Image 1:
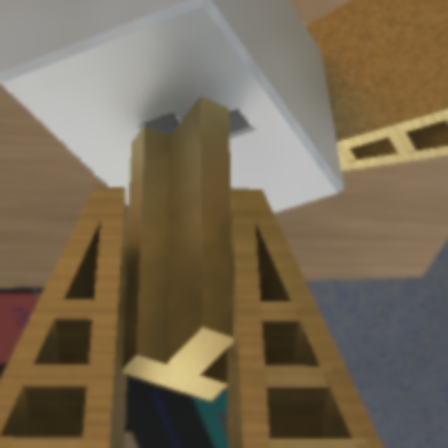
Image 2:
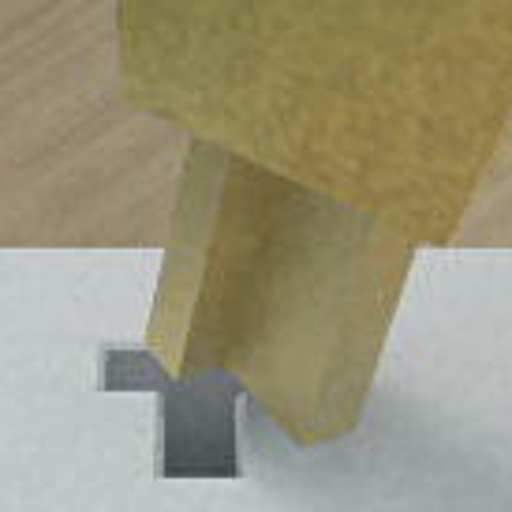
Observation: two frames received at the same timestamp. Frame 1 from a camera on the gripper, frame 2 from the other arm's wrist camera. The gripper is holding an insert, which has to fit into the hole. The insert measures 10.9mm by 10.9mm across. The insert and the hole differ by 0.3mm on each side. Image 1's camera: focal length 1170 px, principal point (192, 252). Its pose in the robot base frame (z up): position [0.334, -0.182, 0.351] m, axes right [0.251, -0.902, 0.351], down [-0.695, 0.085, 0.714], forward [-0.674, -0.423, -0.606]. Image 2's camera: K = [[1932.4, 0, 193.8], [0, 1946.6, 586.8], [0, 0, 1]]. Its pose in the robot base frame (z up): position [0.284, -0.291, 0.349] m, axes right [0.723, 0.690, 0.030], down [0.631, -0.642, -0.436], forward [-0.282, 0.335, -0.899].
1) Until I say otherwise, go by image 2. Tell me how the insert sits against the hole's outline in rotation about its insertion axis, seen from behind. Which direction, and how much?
Counterclockwise, 34 degrees

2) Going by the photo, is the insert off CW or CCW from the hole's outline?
It's off 34° CCW.

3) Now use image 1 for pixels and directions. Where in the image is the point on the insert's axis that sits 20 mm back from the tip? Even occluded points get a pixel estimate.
(192, 255)

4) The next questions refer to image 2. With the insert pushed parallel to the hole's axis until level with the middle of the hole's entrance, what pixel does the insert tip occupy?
(271, 407)

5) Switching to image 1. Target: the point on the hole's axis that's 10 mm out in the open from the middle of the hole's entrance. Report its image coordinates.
(210, 201)

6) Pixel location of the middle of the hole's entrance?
(203, 134)

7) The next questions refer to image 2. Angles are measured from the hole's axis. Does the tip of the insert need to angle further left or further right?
Further right

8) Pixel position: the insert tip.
(272, 379)

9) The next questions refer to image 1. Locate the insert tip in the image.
(191, 131)

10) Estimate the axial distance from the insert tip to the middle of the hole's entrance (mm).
2.1 mm

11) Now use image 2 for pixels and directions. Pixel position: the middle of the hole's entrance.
(200, 406)

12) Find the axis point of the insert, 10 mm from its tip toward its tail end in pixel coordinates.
(314, 237)

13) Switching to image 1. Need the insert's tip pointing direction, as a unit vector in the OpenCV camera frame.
[0.00, -0.76, 0.65]

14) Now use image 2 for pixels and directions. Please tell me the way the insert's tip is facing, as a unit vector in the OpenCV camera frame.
[-0.20, 0.68, 0.70]

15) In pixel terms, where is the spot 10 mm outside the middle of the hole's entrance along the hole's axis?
(201, 263)

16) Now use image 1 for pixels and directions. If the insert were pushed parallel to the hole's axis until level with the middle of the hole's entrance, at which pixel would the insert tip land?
(190, 117)

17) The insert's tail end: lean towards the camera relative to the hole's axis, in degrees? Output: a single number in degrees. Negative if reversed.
+11
